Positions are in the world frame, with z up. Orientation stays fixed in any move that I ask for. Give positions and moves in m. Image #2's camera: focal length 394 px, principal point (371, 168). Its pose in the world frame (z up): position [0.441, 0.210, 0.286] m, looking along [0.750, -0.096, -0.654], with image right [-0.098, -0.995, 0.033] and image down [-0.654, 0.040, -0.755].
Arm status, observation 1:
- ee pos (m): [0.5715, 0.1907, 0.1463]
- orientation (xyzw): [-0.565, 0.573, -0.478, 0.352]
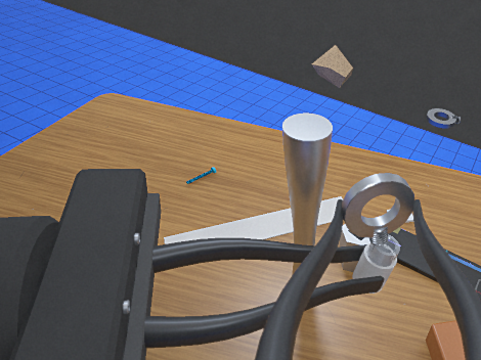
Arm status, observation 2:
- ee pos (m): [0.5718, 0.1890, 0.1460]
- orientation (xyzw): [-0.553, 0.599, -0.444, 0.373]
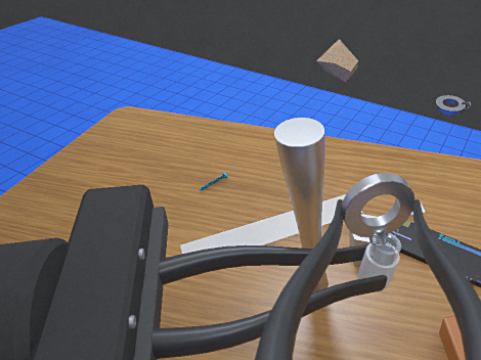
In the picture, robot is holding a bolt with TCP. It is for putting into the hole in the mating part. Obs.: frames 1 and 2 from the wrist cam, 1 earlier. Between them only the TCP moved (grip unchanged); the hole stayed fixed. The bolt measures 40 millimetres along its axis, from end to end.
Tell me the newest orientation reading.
[-0.553, 0.599, -0.444, 0.373]
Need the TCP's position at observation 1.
[0.5715, 0.1907, 0.1463]
